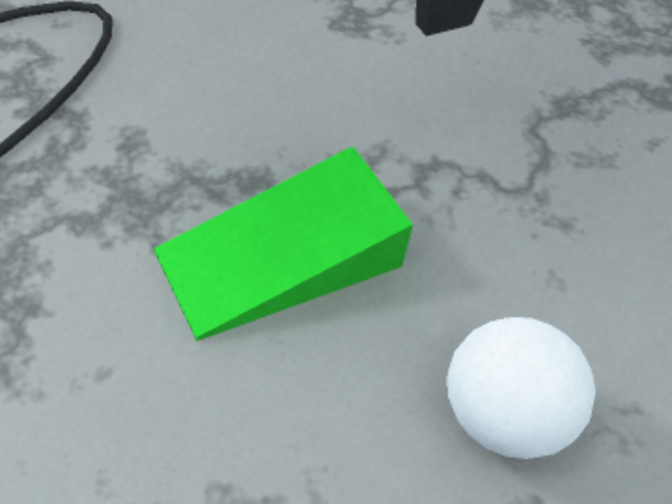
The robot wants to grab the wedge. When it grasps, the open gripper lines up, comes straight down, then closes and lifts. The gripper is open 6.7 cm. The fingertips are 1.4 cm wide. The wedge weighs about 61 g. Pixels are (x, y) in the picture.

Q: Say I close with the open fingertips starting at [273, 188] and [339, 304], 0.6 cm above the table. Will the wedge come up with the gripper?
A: Yes.
